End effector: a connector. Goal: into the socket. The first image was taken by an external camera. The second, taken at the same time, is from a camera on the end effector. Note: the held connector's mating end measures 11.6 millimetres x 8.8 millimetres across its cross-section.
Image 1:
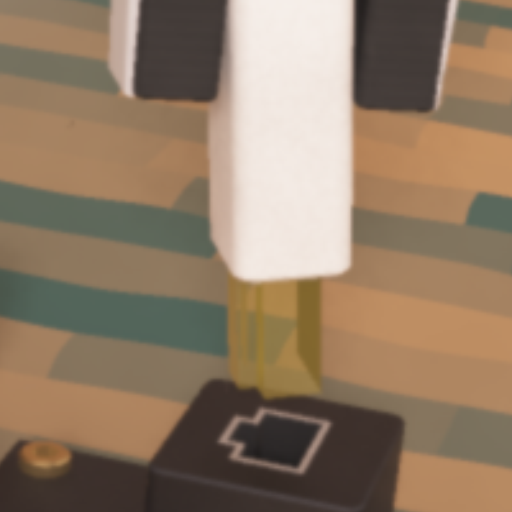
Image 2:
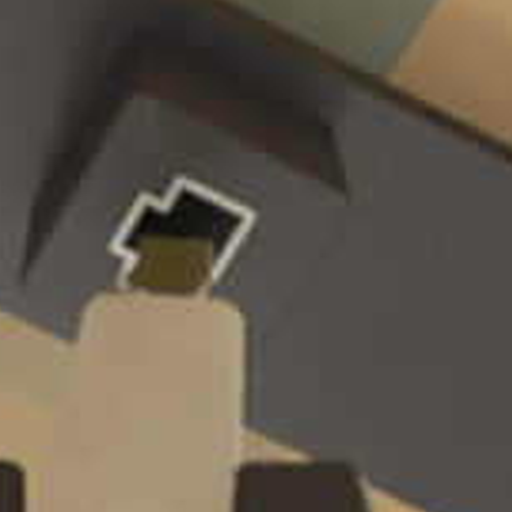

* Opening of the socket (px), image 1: (281, 440)
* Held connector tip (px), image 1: (280, 376)
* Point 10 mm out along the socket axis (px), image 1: (289, 363)
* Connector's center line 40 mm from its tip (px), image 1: (278, 37)
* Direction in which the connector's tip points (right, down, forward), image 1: [-0.03, 0.91, 0.42]
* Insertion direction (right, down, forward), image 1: [-0.13, 0.89, 0.43]
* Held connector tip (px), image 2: (176, 294)
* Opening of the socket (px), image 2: (184, 249)
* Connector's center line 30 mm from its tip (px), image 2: (147, 481)
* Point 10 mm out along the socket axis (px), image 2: (186, 302)
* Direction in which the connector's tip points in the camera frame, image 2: [0.13, -0.26, 0.96]
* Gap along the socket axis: 8 mm
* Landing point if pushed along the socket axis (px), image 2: (174, 250)
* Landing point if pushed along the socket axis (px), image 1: (273, 441)
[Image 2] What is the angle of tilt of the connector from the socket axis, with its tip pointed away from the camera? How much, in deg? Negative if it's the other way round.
3
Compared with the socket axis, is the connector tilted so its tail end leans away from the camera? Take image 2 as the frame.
No
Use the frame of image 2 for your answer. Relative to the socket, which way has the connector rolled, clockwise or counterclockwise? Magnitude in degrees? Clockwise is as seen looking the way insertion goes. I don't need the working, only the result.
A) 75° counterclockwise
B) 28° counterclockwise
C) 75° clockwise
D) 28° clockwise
B
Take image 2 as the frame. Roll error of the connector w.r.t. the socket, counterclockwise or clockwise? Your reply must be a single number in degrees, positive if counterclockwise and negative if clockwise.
28
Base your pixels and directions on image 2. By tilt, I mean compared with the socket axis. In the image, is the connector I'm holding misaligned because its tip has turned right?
Yes
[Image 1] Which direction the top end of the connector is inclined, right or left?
It is inclined to the left.
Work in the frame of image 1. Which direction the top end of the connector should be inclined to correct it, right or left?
It should be inclined to the right.
